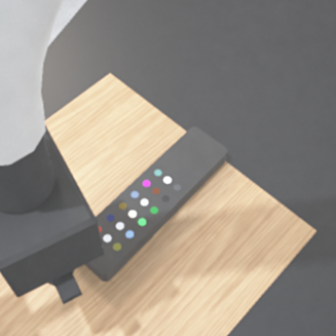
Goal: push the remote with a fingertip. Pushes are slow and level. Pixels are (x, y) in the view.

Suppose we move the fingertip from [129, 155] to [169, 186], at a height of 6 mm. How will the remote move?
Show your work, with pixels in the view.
In the view, it goes mostly right.
The center of mass is at [153, 198].
The push's line passes above the center of mass.
Pushing right, above the center of mass, turns it clockwise.
Answer: It slides, and turns clockwise by about 20° (seen from above).
